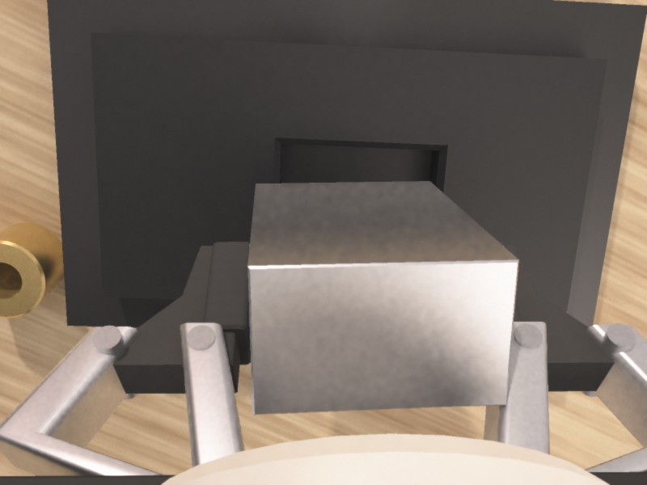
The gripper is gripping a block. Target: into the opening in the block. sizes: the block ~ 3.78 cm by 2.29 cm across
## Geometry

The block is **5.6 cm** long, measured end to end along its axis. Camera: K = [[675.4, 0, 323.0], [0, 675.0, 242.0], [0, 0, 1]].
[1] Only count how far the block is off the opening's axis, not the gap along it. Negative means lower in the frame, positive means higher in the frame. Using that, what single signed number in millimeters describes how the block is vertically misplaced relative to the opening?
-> -4 mm
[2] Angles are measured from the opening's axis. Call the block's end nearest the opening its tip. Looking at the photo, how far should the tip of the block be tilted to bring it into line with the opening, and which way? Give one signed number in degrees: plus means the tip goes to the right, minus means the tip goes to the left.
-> 2.1°
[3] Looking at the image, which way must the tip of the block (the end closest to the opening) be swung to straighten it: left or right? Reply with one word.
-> right
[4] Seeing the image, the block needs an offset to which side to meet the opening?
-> The right
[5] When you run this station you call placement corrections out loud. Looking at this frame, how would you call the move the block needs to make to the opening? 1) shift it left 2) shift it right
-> 2
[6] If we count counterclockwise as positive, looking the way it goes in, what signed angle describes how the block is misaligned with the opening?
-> 2.8°
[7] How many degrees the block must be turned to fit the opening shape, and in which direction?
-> 2.8° clockwise
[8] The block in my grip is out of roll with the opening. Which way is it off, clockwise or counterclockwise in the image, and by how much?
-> Counterclockwise, by 2.8°.
